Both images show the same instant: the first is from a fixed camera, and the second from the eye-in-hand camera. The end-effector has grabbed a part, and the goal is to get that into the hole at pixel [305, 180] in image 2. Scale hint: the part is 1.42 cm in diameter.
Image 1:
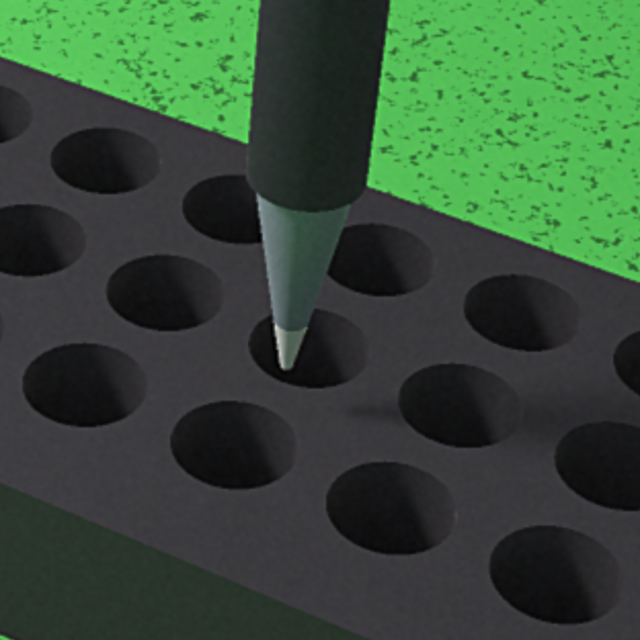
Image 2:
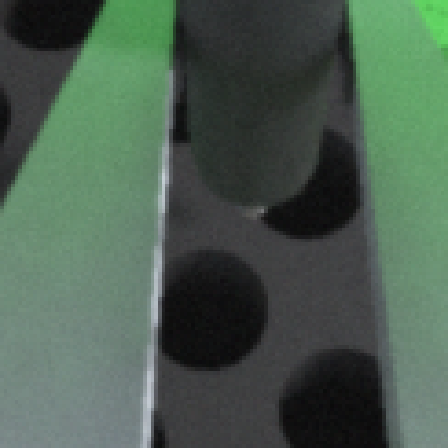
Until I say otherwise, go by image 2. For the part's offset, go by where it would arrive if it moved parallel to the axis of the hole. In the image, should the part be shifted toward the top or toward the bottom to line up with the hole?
Toward the top
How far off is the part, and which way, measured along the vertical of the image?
6 mm toward the bottom
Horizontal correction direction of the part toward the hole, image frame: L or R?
R
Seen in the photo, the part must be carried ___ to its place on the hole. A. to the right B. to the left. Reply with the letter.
A
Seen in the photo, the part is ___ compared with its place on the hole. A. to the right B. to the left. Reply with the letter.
B
